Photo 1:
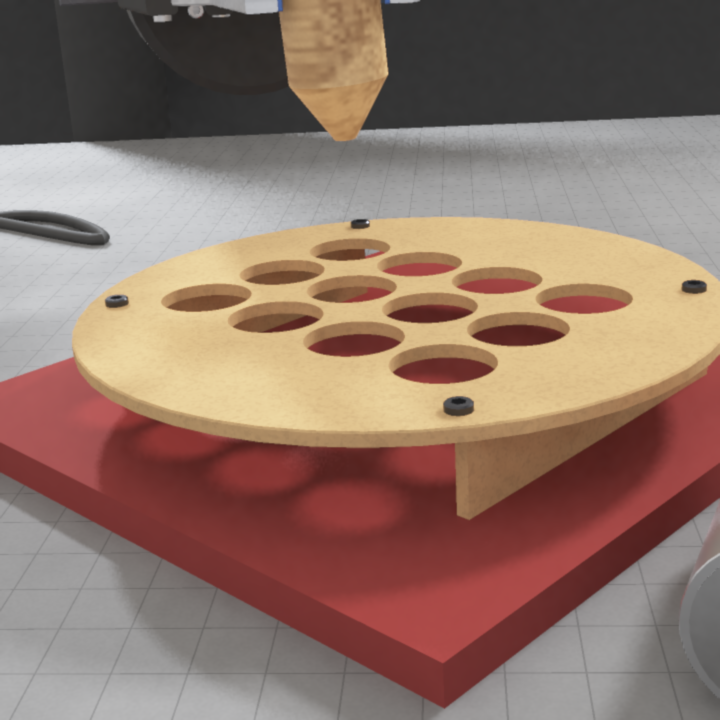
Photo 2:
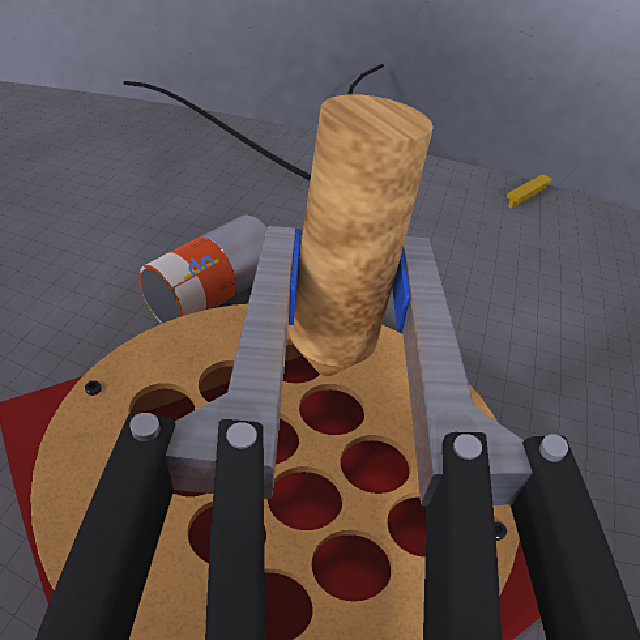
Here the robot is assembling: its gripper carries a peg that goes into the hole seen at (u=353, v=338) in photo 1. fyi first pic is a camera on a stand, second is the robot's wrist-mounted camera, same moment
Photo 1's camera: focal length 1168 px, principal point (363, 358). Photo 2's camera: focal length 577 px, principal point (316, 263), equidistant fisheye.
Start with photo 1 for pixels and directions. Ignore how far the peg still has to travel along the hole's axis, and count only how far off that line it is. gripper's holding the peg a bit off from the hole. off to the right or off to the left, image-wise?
to the right
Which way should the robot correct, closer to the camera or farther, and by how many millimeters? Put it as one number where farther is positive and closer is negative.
-21 mm
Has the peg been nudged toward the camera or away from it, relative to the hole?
Away from it
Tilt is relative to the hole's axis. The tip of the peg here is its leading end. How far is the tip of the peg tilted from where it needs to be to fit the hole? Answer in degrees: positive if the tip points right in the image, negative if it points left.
+3°
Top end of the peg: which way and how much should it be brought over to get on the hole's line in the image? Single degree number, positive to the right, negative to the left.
3°
